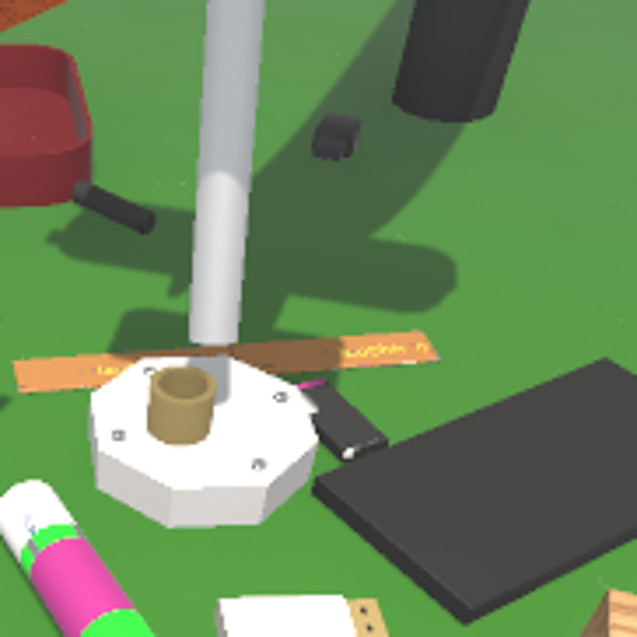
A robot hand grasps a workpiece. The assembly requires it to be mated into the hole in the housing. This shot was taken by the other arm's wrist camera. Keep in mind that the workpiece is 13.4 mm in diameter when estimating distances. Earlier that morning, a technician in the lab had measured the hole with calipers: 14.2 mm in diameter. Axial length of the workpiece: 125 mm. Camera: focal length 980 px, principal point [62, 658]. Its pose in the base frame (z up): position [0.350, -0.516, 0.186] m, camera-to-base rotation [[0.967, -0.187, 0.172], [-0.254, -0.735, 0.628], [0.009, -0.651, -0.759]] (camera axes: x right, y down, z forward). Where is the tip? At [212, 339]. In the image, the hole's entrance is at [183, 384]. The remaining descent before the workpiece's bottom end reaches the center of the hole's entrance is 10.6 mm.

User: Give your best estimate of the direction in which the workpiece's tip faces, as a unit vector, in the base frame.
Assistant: [-0.07, -0.33, -0.94]
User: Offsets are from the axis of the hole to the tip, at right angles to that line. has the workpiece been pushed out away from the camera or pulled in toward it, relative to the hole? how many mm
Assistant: pushed out away from the camera, 6.5 mm
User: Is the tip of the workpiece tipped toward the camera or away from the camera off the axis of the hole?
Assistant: toward
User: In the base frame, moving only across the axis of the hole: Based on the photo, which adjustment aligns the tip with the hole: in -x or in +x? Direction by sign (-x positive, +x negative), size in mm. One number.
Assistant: 8.6
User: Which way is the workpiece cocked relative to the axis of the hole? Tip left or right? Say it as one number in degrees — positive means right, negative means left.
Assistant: 4
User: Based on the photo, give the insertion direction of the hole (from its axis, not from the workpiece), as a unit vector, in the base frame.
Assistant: [0.00, 0.00, -1.00]
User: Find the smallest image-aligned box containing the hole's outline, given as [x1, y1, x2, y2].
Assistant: [158, 369, 208, 398]
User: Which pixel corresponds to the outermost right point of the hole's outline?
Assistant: [208, 386]
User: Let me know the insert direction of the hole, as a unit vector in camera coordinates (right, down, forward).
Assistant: [-0.01, 0.65, 0.76]
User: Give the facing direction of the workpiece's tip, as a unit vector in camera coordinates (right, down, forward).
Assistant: [0.01, 0.87, 0.50]
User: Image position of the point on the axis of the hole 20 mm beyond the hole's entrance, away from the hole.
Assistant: [191, 318]
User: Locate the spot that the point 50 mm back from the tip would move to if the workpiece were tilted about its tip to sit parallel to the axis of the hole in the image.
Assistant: [239, 149]
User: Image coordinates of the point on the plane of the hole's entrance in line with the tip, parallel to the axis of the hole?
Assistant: [208, 373]
